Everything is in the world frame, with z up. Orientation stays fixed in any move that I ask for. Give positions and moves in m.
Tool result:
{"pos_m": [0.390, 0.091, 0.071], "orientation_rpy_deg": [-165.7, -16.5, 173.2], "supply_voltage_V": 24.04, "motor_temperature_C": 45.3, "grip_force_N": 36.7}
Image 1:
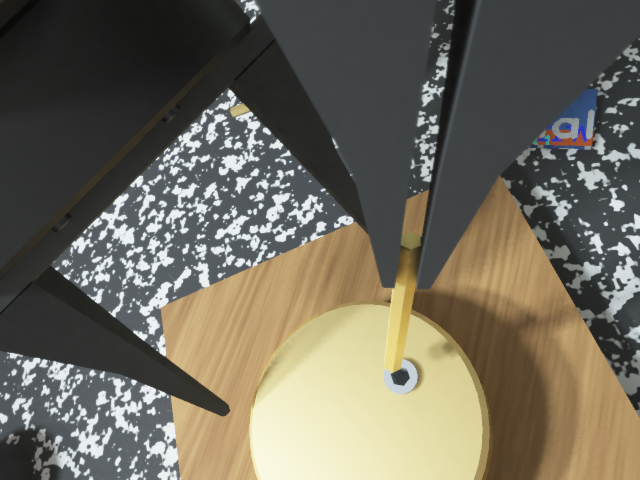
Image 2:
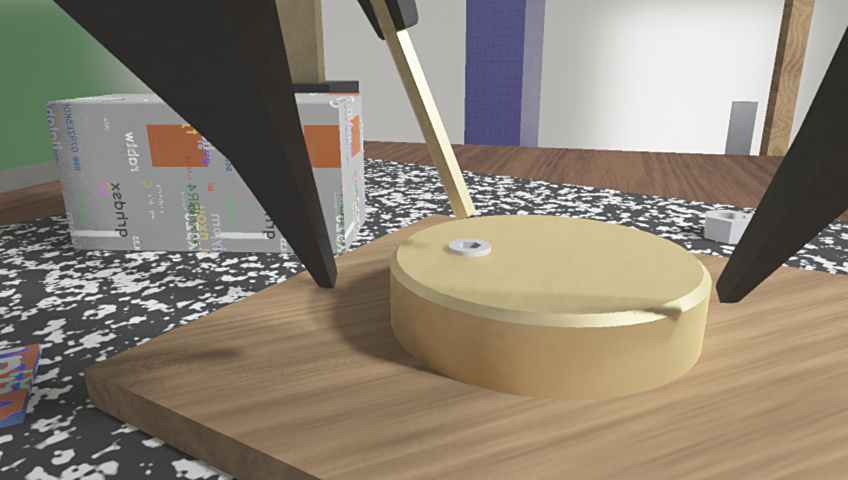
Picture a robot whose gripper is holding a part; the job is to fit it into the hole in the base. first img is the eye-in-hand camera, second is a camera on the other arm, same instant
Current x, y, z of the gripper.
[0.390, 0.091, 0.071]
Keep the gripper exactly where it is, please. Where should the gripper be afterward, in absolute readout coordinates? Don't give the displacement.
[0.390, 0.091, 0.071]
